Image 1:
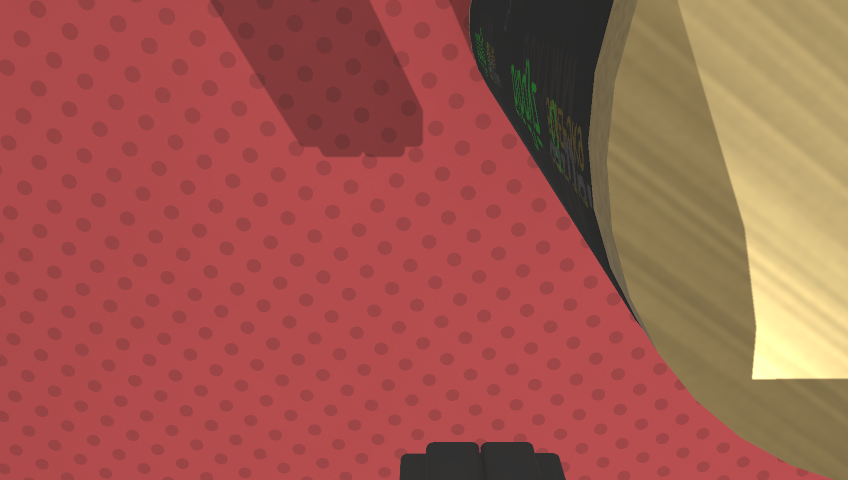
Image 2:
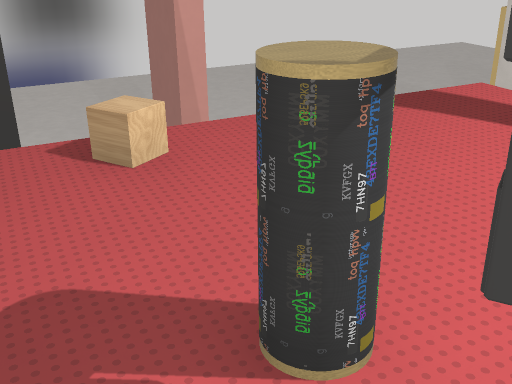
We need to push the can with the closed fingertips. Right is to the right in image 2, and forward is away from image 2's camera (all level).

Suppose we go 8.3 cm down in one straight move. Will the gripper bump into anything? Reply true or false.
true
